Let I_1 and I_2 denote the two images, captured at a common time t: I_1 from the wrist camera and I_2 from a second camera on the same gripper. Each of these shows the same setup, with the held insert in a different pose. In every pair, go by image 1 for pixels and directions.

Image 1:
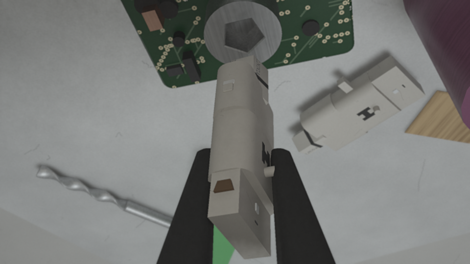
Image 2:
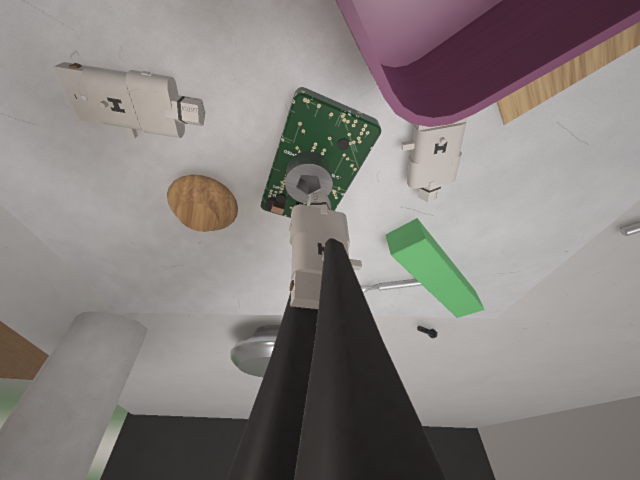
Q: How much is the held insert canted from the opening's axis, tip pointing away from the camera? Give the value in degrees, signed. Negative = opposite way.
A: -3
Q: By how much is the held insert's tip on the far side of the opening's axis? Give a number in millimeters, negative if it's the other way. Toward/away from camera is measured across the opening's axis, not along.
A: 4.8
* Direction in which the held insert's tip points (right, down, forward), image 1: [0.04, -0.77, 0.64]

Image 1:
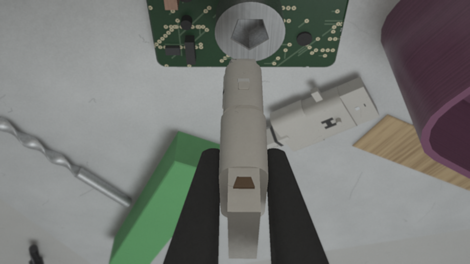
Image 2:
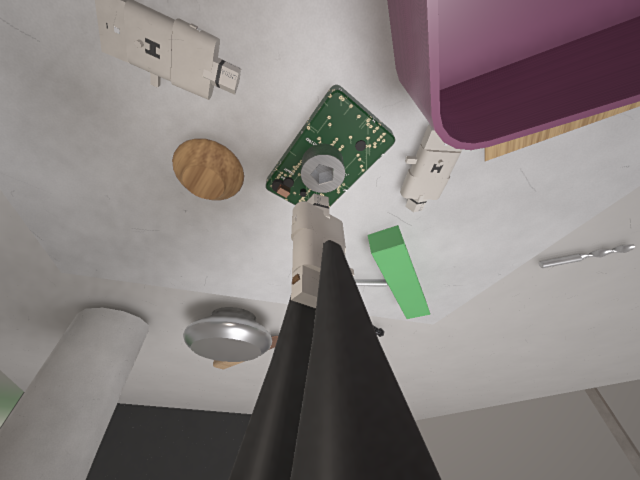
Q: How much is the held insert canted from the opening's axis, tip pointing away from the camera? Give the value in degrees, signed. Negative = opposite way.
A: -1
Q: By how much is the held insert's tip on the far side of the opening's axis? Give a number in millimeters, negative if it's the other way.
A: -2.0
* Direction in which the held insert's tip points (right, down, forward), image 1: [0.01, -0.75, 0.66]

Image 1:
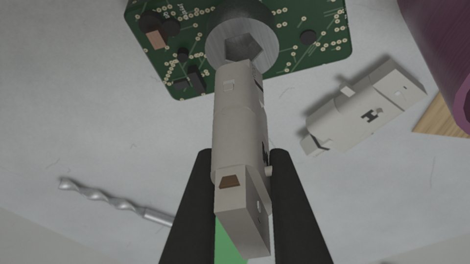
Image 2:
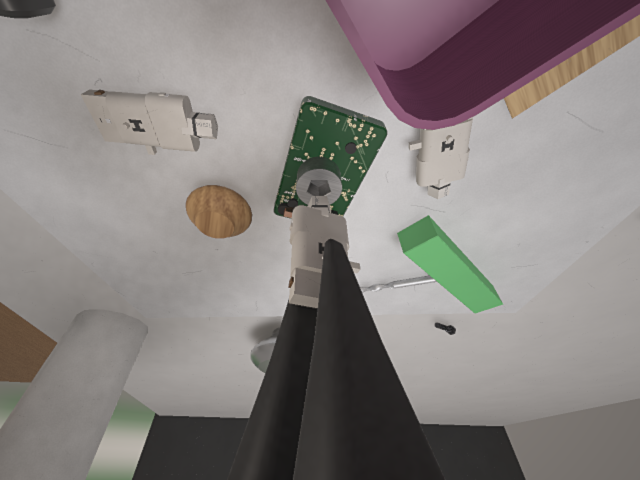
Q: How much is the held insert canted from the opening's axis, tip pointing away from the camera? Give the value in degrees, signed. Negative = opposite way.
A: 0
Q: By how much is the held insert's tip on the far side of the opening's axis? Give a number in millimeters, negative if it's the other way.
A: 0.0
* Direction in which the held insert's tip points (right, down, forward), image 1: [0.00, -0.73, 0.68]
